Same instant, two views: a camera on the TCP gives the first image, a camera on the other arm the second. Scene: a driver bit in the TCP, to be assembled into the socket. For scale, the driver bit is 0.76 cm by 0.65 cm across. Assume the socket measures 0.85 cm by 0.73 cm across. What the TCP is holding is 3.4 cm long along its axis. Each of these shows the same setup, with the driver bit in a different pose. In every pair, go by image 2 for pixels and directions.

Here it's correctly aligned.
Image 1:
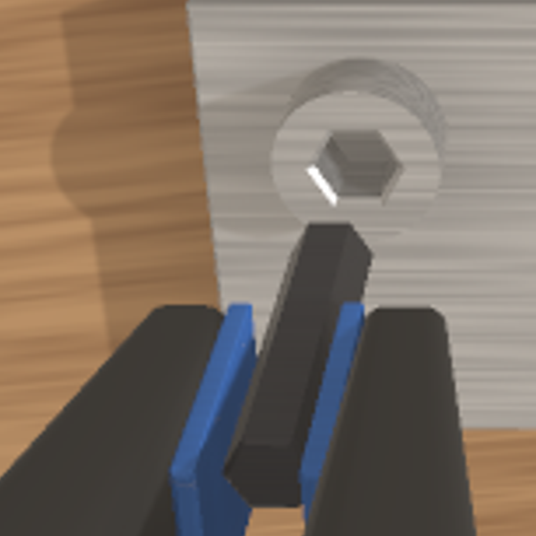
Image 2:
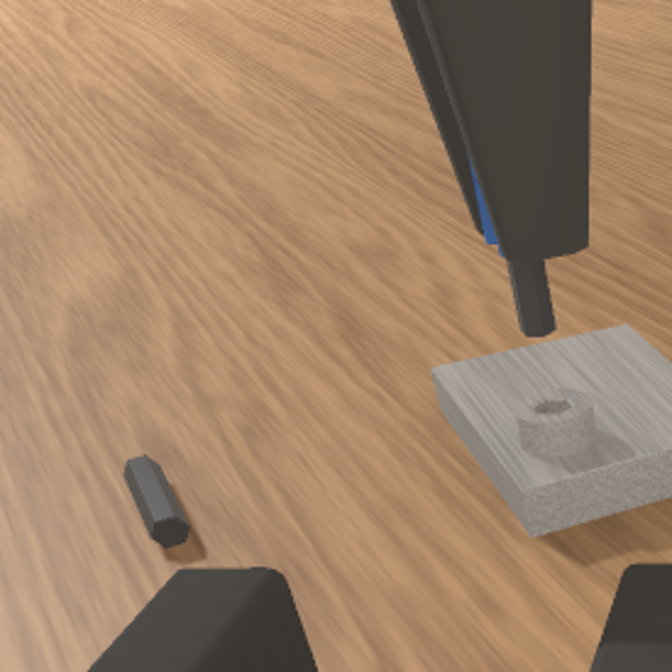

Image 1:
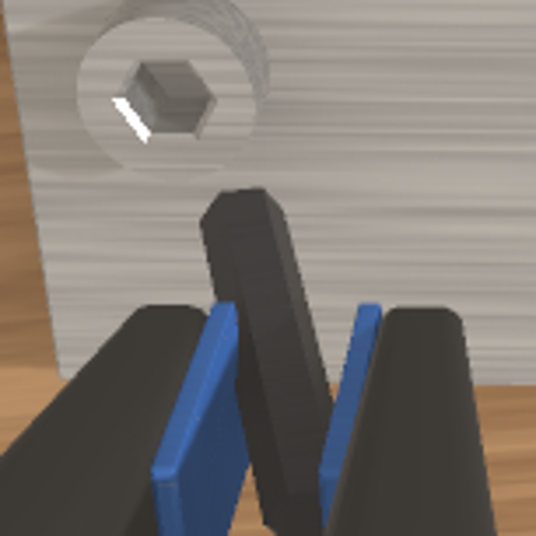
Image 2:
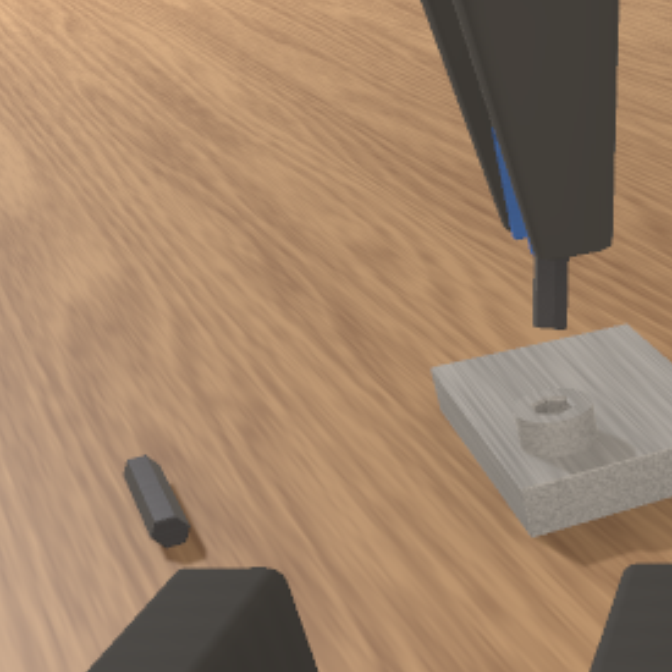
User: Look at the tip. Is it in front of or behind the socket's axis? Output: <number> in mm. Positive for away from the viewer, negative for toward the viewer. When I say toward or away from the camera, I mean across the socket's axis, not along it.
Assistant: +10.0
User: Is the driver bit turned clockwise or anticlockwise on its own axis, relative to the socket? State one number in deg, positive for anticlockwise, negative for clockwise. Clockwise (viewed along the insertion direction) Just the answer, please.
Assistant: -4
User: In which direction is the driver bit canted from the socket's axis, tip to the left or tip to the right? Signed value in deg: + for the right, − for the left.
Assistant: -12

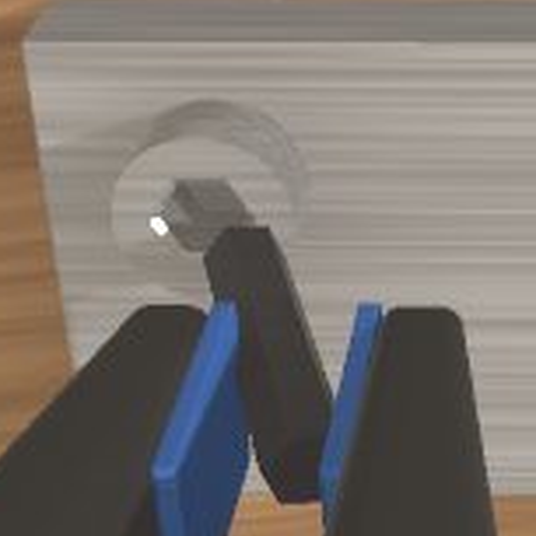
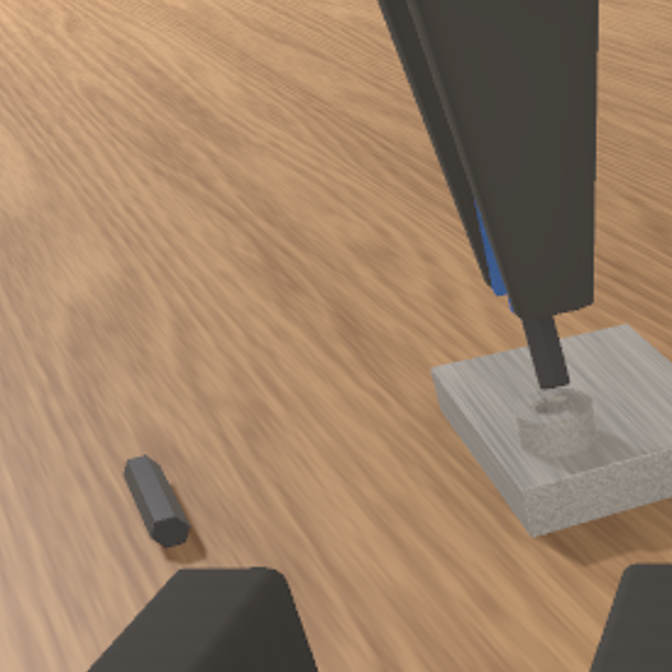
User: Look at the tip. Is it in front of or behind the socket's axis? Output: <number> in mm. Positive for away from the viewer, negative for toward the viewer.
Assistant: +4.4
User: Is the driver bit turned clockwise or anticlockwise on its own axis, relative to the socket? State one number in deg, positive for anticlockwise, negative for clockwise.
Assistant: -10
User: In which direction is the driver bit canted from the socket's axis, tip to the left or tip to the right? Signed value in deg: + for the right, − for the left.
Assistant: +4
